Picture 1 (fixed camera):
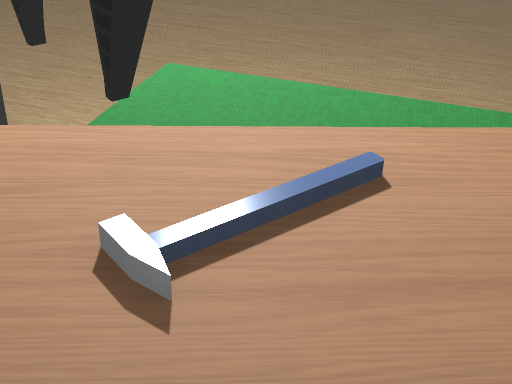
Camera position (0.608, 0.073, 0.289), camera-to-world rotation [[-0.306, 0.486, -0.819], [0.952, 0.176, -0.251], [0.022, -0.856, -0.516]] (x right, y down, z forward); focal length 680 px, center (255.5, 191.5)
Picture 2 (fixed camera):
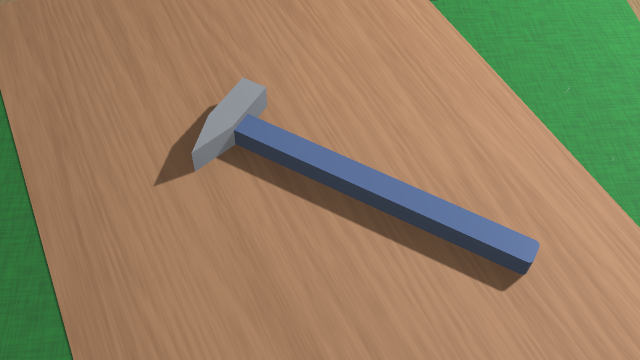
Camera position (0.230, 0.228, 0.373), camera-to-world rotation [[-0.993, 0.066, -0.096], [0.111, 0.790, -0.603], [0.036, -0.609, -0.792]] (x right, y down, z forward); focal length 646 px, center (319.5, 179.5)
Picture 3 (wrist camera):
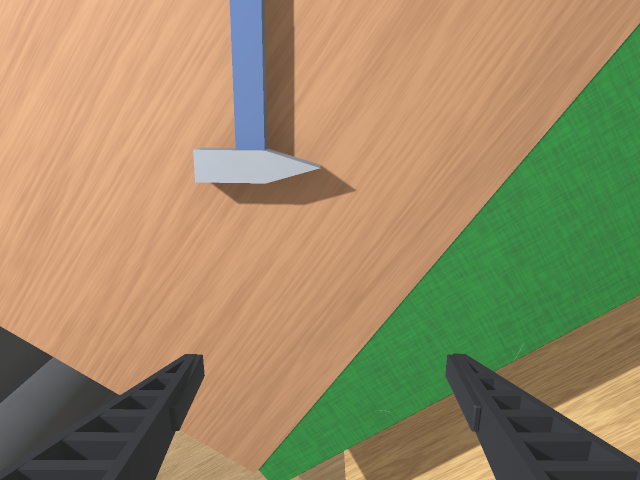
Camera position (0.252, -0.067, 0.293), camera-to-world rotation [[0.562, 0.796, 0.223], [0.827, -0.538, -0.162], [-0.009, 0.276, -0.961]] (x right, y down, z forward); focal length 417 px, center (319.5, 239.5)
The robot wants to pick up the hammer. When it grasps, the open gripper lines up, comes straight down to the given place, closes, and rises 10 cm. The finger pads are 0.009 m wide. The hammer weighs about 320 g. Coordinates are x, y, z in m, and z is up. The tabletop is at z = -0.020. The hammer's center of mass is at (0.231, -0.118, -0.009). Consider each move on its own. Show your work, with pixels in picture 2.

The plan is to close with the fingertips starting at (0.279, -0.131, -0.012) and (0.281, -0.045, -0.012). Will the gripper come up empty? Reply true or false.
Open fingertips: (192, 122) and (187, 210)
Their height above the table: 0.008 m
Way in: clear.
The fingers overlap it by 0.015 m from their tips.
They meet a corner or a slope.
That's too steep for friction to hold.
Answer: true

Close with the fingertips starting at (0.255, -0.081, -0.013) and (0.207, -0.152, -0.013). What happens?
Open fingertips: (223, 170) and (279, 99)
Their height above the table: 0.007 m
Way in: clear.
The fingers overlap it by 0.009 m from their tips.
Width at the pads: 0.019 m
Once gripped, the pads press on it head-on.
Weight: about 320 g
Center of mass: (252, 129), 0.002 m horizontally from the middle of where it's gripped
The pads can hold that.
Answer: It's held firmly, and lifts cleanly.
